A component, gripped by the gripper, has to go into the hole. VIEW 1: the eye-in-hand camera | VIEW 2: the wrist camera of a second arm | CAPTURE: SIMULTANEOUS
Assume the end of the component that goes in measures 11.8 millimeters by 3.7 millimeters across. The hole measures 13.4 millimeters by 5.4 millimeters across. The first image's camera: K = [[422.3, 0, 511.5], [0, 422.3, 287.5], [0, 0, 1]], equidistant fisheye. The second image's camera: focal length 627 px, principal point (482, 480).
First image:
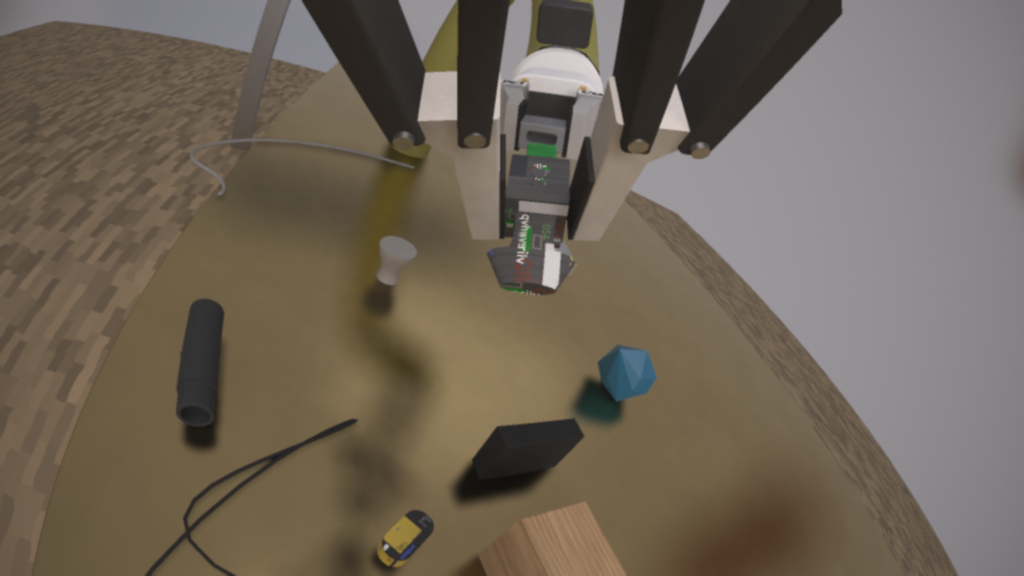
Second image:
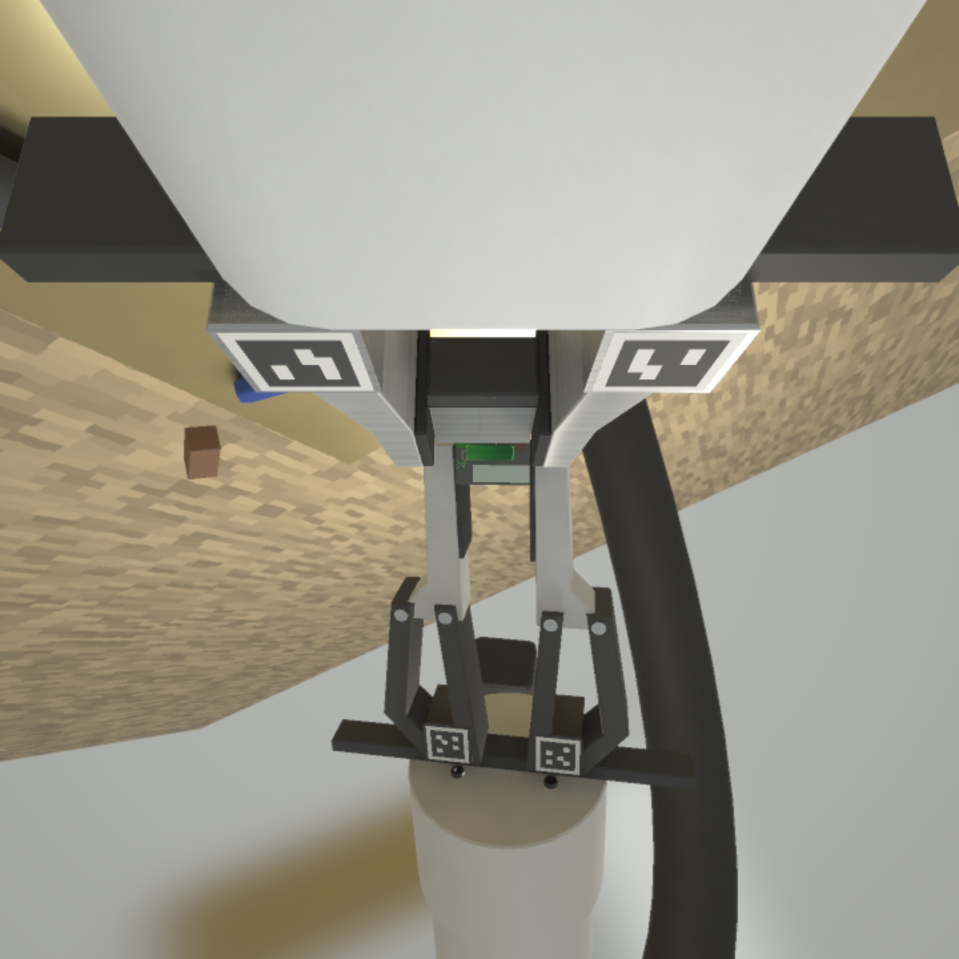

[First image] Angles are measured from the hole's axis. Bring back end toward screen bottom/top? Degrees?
Toward screen top, 21.4°

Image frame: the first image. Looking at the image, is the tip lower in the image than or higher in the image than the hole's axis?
higher

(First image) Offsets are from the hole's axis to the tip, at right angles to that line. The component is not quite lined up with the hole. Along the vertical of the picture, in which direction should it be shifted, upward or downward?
Downward

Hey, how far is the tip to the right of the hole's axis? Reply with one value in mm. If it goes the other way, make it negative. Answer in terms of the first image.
1.8

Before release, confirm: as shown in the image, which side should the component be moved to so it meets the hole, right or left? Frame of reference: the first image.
Left

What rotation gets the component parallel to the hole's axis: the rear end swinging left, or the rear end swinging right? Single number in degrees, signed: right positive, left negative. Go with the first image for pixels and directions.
-1.4
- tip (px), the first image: (542, 147)
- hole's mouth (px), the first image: (541, 138)
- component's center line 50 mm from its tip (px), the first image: (532, 242)
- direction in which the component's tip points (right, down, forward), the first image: [0.11, -0.82, 0.56]
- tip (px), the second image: (489, 452)
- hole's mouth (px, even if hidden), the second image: (482, 417)
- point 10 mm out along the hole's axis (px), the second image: (482, 434)
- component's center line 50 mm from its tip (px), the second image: (497, 448)
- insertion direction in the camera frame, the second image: [0.00, -0.29, -0.96]
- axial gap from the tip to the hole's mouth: 19.5 mm
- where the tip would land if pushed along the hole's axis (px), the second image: (490, 422)
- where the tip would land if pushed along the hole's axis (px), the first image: (545, 136)

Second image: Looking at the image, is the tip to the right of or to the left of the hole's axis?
right

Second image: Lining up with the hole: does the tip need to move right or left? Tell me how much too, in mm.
left, 1.7 mm
